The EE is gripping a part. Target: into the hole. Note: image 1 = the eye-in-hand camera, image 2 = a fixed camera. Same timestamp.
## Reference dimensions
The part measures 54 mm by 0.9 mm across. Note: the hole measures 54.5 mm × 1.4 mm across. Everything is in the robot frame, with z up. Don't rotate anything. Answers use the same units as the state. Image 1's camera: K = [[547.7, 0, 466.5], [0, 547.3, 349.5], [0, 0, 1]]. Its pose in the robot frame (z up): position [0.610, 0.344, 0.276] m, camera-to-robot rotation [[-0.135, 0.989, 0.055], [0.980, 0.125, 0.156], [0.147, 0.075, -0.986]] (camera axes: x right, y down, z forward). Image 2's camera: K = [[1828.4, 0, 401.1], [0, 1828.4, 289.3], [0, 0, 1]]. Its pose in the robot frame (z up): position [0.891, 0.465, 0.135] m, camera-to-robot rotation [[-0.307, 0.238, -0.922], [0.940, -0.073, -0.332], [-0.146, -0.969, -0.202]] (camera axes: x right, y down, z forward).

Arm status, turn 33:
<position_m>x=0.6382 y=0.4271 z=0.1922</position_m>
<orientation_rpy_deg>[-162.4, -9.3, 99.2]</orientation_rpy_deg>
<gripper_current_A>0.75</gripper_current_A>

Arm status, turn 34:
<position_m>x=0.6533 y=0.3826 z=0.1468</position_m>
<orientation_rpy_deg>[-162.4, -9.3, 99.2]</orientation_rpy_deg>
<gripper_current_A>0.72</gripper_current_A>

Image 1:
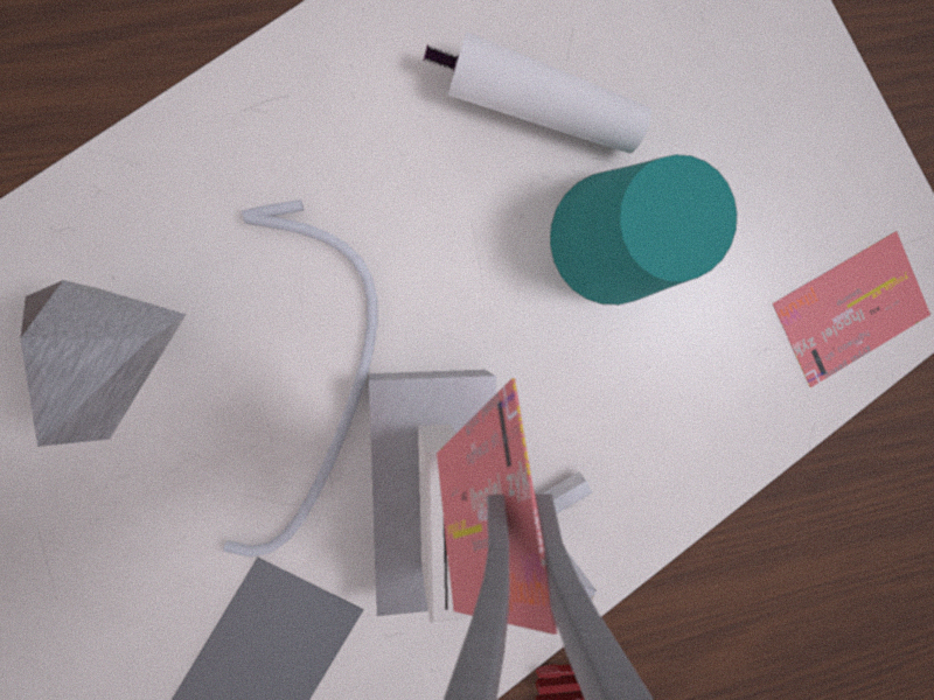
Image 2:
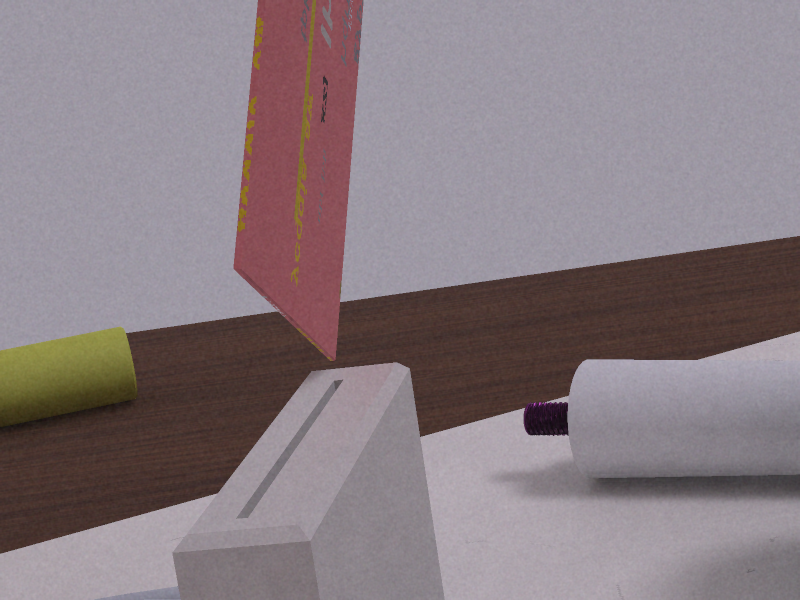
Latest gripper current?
0.72 A
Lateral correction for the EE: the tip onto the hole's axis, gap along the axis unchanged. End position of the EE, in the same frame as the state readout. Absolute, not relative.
x=0.6634 y=0.3852 z=0.1468
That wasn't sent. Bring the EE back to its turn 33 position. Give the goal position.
x=0.6382 y=0.4271 z=0.1922
